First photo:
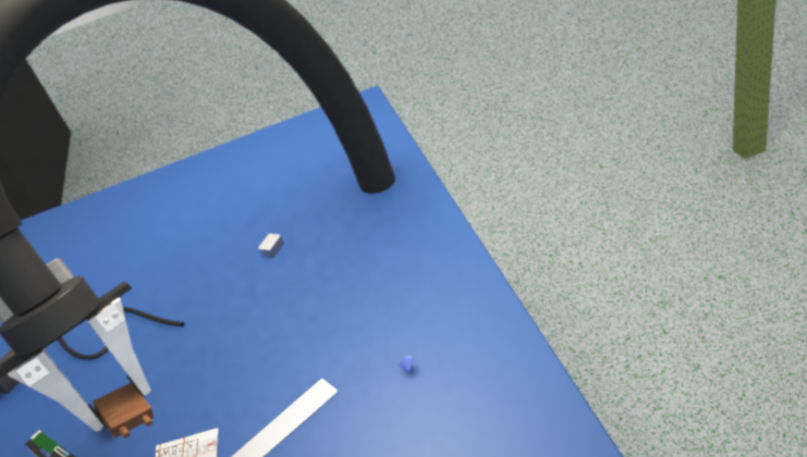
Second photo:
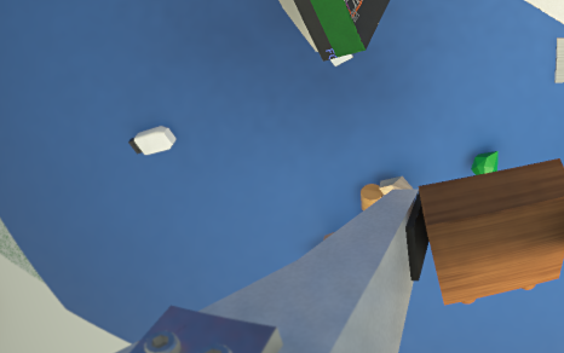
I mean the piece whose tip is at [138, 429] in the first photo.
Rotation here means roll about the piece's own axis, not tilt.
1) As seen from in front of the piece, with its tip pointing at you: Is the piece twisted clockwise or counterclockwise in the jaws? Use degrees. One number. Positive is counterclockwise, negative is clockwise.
-15
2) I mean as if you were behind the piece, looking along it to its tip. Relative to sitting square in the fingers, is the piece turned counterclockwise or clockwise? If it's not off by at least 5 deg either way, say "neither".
counterclockwise
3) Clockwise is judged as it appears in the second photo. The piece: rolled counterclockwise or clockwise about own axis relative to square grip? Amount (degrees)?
counterclockwise, 15 deg
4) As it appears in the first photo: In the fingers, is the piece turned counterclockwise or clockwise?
clockwise
